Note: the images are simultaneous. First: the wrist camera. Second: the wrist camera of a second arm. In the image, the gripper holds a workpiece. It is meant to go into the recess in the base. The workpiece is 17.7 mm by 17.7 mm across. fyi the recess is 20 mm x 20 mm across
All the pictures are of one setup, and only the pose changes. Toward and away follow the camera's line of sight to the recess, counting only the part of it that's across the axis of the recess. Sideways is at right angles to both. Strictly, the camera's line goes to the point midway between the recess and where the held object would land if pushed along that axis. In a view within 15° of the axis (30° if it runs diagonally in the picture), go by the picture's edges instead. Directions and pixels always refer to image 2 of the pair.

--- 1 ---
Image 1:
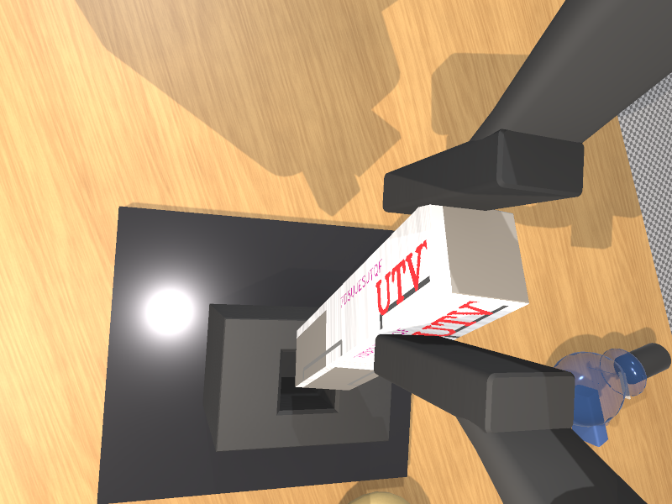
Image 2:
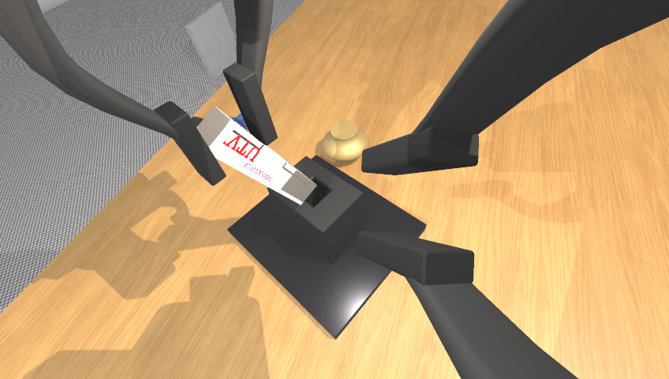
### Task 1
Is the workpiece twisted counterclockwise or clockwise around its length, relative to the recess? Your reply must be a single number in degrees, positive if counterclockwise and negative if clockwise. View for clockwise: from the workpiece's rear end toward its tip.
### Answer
-5
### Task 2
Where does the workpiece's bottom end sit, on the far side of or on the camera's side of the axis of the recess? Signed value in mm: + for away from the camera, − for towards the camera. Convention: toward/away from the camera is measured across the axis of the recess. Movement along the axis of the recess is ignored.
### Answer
-5.7

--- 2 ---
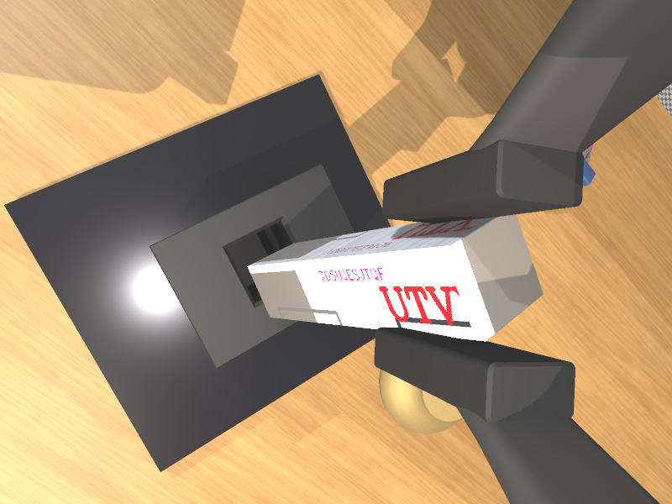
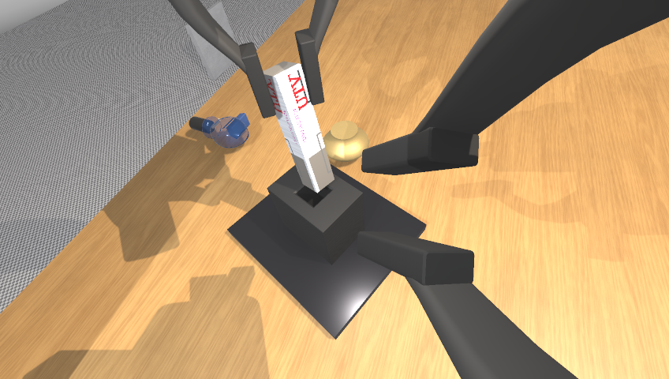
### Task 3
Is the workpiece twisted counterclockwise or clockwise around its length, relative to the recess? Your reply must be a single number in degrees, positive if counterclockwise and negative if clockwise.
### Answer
-3
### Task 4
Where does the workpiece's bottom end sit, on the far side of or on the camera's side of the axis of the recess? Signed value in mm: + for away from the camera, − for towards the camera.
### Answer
3.8

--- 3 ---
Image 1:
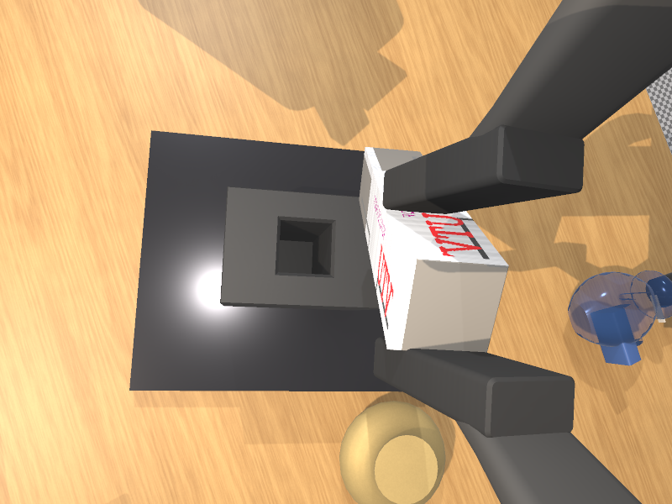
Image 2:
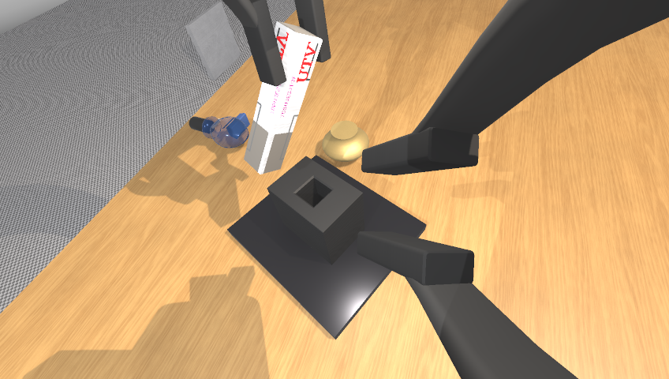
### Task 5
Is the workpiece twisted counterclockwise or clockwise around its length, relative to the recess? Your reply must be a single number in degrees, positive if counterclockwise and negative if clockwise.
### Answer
0

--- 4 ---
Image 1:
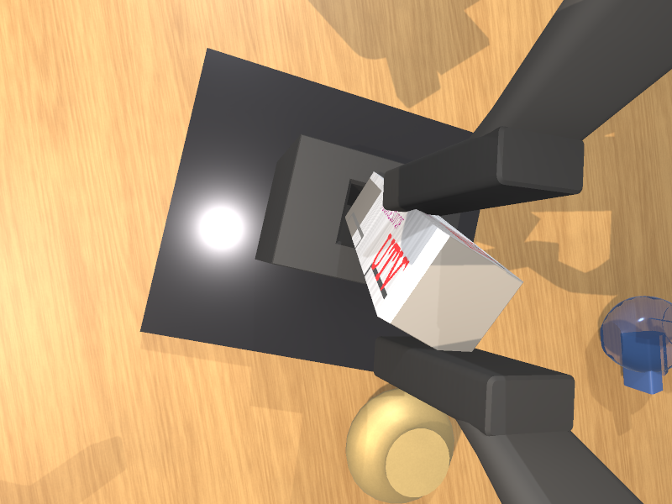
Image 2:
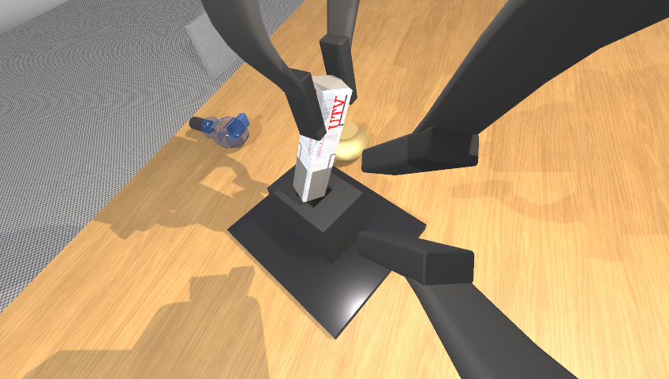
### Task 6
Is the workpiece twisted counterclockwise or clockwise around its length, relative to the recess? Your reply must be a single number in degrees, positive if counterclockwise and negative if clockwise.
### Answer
-17
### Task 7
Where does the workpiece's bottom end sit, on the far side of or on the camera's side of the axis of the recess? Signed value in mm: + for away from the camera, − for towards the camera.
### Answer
-1.3

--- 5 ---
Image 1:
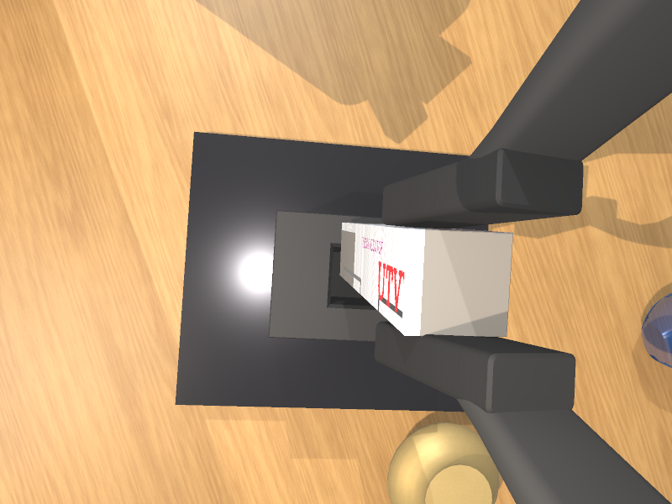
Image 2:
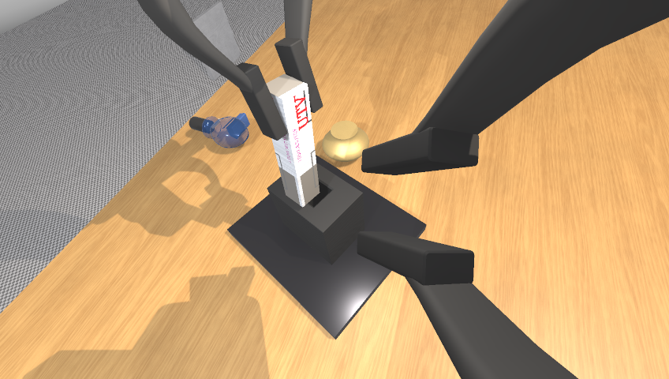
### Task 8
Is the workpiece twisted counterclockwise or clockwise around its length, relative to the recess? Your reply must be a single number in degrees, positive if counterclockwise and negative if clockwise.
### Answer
2
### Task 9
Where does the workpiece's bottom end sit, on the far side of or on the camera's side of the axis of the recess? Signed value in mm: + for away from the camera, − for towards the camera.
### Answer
-4.3

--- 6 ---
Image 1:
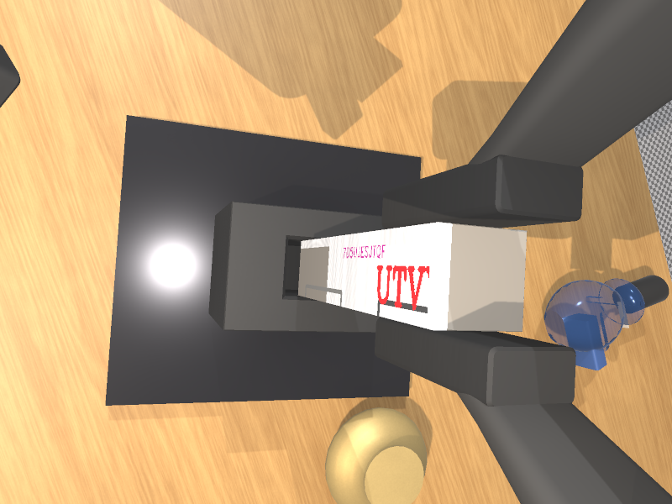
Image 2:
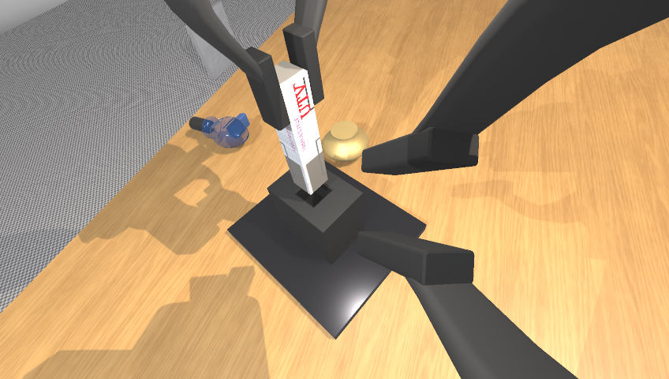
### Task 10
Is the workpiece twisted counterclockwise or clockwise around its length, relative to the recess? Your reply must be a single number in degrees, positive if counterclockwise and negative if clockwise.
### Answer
0
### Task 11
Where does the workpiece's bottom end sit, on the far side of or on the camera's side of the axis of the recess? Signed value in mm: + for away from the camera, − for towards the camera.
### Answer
0.0
